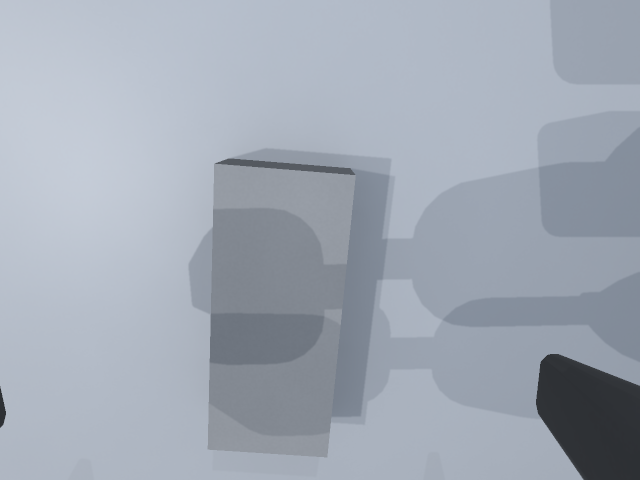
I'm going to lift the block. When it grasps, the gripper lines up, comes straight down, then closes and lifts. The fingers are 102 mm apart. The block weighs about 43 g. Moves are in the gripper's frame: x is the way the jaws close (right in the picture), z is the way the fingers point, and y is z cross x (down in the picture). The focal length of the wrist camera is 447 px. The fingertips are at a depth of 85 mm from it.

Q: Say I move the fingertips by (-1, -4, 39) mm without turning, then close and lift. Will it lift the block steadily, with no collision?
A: Yes.

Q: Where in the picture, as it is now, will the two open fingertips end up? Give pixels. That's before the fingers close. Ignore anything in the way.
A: (90, 297) and (466, 290)

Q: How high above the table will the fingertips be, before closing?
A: 10 mm

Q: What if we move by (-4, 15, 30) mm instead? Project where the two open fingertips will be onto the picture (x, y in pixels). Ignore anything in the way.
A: (76, 378) and (464, 371)
